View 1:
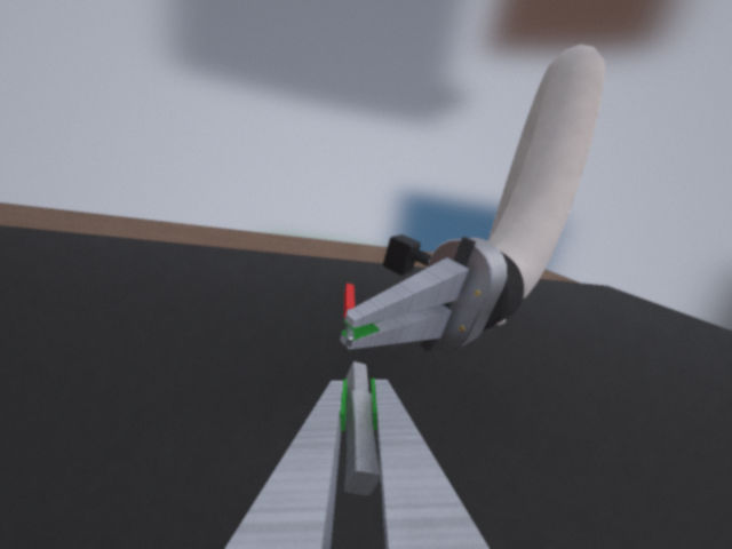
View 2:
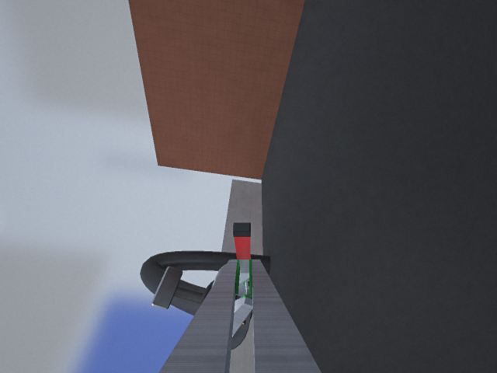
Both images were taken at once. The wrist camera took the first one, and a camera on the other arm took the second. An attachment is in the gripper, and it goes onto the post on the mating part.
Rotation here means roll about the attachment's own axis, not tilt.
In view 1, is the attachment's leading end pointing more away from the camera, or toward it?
Away
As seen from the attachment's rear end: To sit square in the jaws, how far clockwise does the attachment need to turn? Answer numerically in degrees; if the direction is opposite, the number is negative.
-23
